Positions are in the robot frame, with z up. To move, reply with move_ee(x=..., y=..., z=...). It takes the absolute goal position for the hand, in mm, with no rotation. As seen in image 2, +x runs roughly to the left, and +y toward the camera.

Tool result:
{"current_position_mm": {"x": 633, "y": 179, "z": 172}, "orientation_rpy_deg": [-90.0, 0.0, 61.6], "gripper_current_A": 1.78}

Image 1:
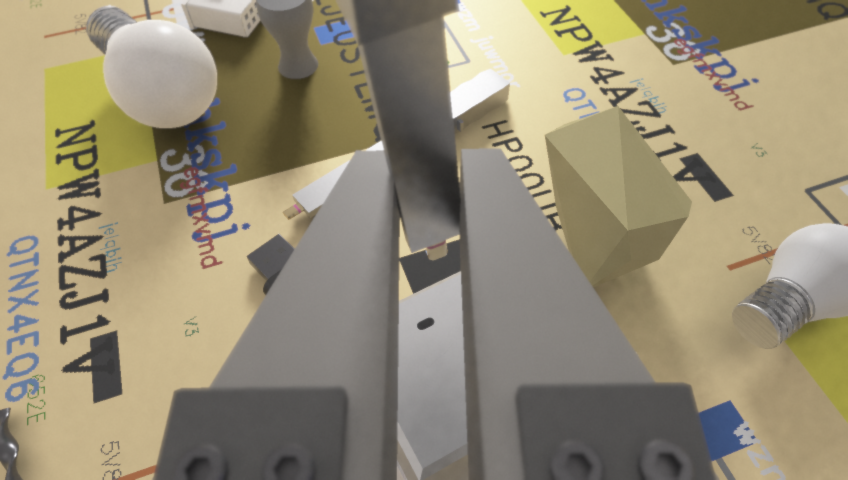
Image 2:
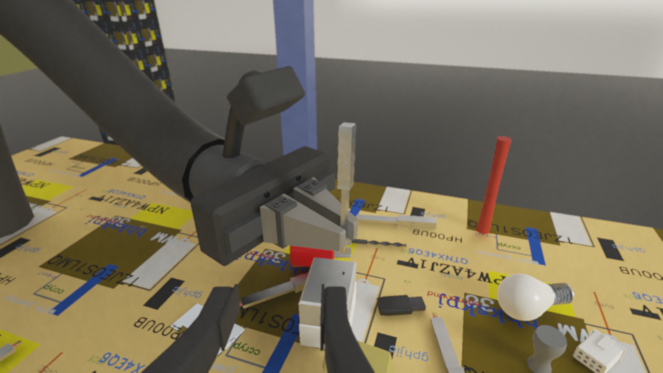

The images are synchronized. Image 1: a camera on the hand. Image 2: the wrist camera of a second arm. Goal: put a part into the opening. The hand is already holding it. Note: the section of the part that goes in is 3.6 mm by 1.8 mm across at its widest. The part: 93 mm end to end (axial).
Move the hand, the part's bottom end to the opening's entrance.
move_ee(x=633, y=176, z=149)
